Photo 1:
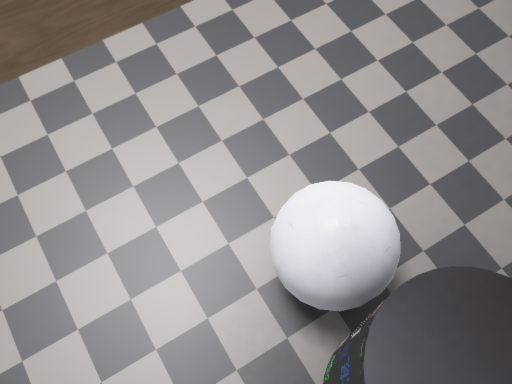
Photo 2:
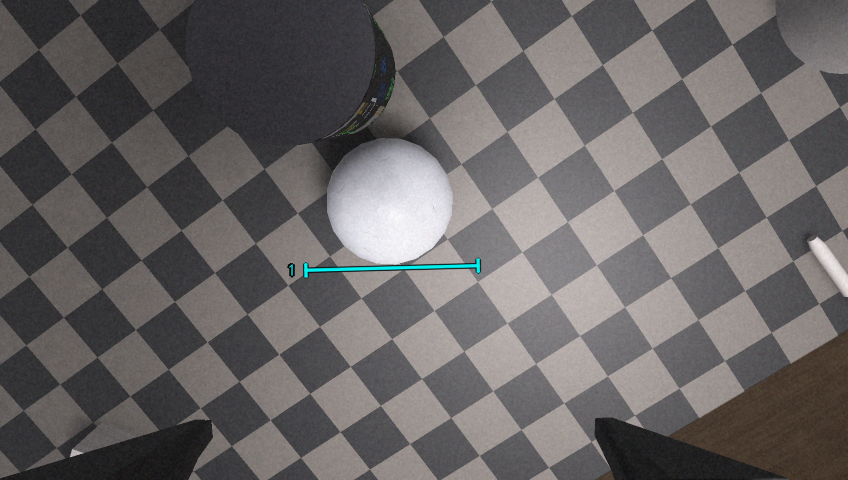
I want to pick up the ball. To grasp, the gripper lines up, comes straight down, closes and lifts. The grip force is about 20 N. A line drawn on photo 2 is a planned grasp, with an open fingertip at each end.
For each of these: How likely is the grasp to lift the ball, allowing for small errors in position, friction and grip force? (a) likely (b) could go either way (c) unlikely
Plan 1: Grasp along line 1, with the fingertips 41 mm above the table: c
